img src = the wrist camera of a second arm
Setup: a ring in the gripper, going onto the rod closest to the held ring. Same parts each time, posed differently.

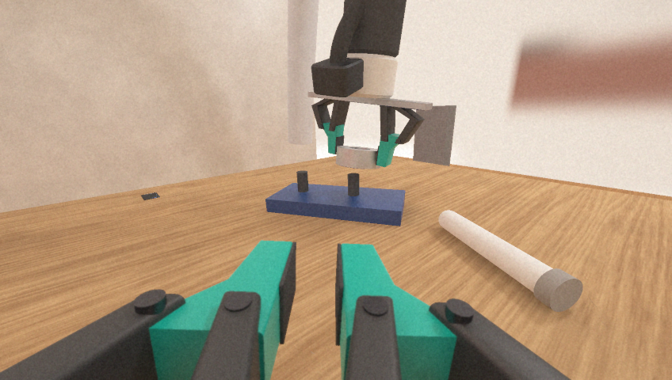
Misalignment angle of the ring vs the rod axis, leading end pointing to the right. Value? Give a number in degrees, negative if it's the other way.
-6

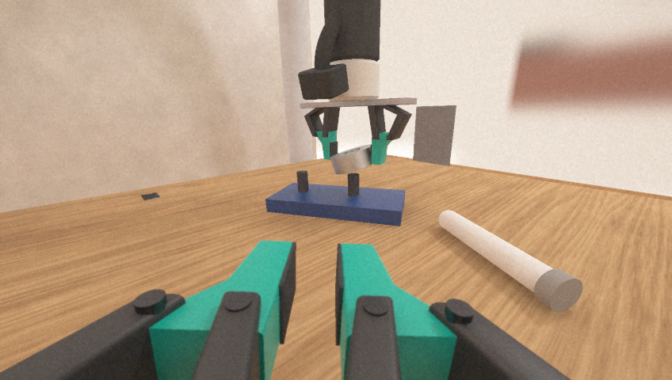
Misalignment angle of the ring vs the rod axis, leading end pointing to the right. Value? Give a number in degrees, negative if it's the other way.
17

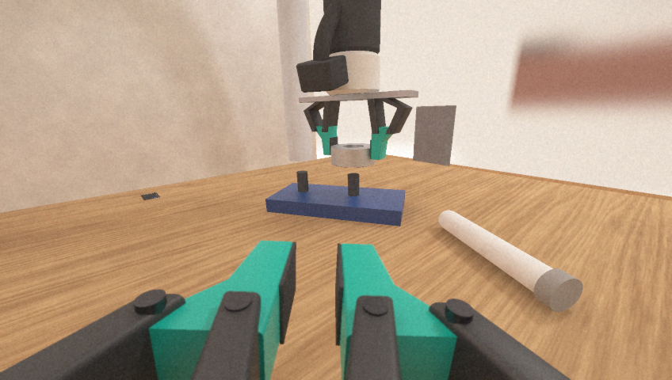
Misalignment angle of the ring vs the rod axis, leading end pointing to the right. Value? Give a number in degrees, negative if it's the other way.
0

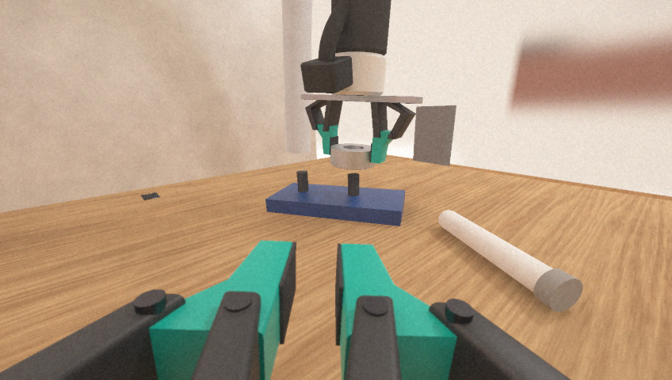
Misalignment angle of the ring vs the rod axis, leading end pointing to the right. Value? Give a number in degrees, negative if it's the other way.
-3

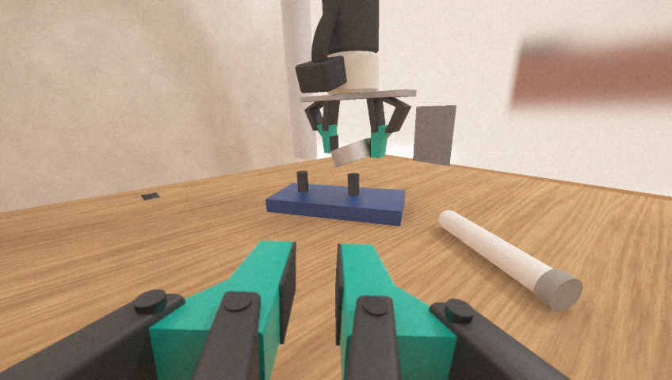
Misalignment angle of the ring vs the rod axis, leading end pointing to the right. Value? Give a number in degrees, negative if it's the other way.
18

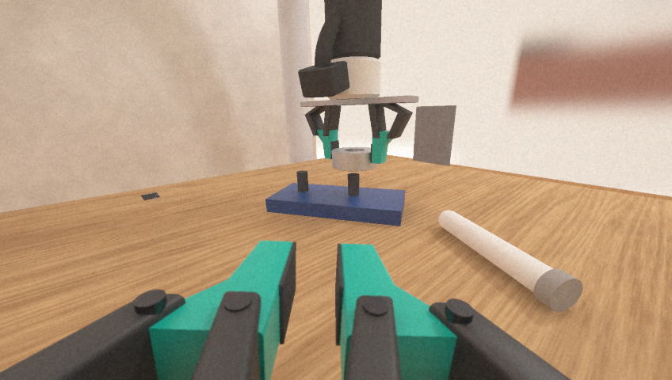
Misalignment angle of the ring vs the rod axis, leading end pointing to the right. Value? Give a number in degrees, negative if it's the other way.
0

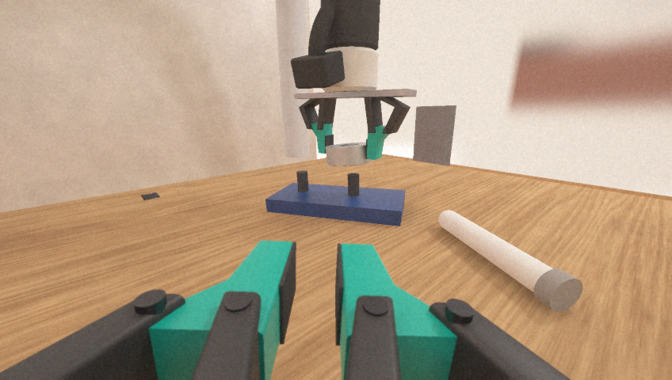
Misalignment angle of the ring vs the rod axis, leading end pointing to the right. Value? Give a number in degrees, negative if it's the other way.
4

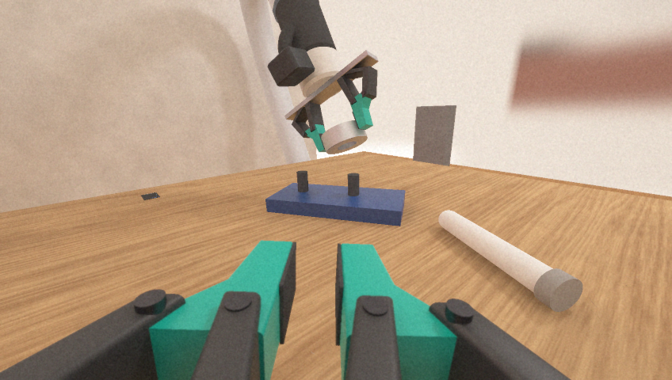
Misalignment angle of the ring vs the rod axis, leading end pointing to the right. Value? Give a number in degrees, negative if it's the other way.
19
